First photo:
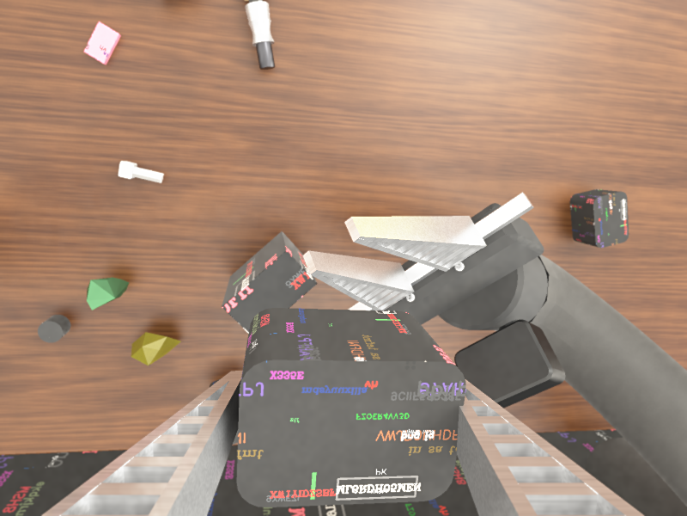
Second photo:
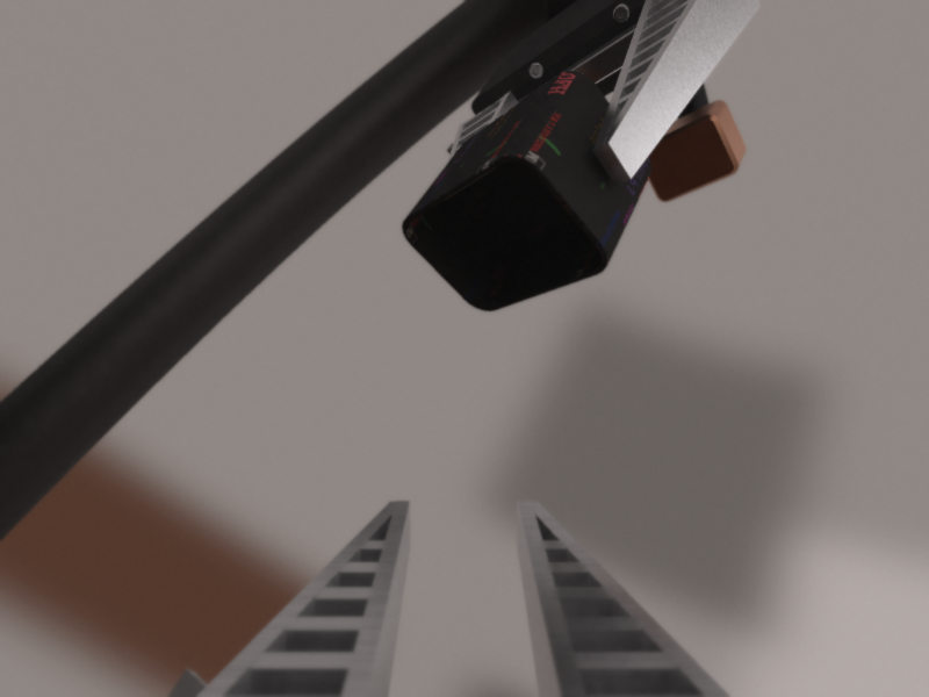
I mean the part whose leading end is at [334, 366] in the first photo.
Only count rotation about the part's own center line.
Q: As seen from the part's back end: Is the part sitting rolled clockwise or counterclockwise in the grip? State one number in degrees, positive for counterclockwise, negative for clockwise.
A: -4
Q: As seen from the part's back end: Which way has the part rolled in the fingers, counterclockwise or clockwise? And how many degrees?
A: Clockwise, 4 degrees
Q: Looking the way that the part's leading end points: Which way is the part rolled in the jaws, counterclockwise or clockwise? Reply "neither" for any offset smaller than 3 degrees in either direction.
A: Clockwise
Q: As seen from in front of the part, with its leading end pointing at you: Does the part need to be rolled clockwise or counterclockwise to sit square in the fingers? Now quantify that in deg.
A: Clockwise, 4 degrees
